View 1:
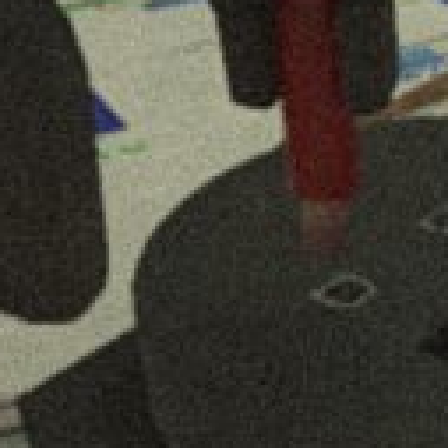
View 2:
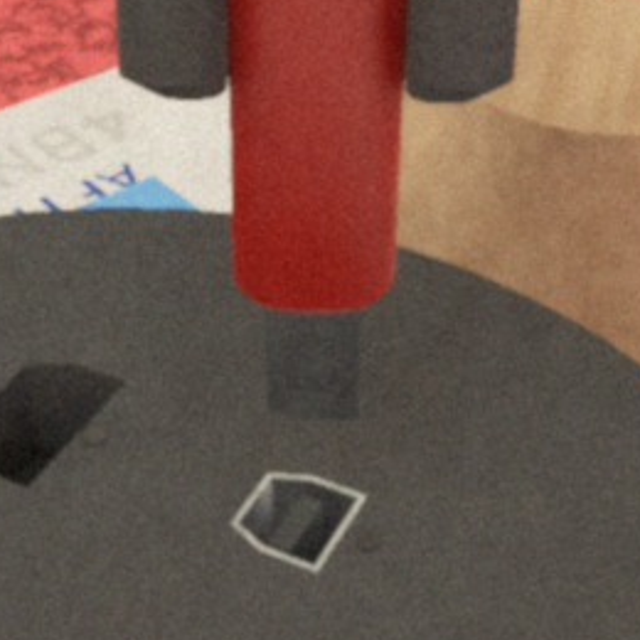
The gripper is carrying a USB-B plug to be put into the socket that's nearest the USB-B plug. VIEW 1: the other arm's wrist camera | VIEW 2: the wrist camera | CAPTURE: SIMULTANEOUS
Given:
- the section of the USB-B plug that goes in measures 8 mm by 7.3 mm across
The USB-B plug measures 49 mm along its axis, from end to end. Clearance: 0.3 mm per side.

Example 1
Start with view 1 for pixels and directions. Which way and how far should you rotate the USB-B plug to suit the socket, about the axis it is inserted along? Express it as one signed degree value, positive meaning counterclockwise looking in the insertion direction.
-26°
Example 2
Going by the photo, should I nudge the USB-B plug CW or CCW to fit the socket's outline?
Nudge it 26° CW.
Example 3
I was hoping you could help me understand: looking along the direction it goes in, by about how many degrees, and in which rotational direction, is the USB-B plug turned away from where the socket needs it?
26° counterclockwise
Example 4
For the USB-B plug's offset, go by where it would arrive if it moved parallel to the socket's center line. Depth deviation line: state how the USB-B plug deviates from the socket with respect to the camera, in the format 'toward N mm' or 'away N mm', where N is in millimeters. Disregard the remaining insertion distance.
toward 2 mm
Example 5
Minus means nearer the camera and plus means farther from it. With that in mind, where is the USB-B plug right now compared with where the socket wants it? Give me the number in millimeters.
-2 mm
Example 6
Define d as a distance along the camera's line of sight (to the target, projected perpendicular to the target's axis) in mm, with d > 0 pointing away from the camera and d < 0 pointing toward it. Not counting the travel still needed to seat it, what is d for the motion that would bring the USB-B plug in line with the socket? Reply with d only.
2
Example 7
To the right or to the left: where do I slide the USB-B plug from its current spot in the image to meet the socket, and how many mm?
To the right, 2 mm
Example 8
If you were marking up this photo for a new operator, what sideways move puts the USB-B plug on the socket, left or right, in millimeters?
Right, 2 mm
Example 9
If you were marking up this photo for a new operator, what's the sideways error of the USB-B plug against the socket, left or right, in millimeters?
Left, 2 mm
